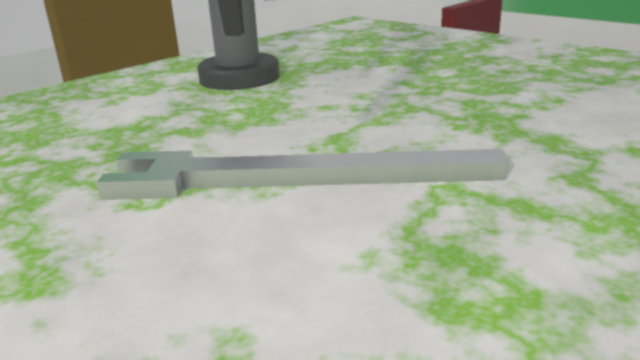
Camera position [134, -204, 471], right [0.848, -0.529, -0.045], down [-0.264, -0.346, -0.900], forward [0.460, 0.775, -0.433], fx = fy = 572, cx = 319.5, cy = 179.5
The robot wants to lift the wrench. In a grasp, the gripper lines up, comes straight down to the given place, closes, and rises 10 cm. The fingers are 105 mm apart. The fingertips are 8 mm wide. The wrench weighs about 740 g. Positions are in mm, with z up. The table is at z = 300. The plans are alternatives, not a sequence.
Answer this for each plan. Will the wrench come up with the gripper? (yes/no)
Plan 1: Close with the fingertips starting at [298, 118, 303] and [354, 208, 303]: no
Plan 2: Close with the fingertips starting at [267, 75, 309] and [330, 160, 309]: yes
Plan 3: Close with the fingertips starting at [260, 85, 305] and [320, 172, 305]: yes
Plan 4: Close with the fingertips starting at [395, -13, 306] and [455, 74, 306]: no
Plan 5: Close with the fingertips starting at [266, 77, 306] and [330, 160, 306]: yes
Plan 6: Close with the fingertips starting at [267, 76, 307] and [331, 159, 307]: yes
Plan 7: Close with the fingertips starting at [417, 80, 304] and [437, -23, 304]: no
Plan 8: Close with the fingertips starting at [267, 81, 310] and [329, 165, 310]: yes
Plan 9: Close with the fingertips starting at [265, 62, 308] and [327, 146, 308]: yes
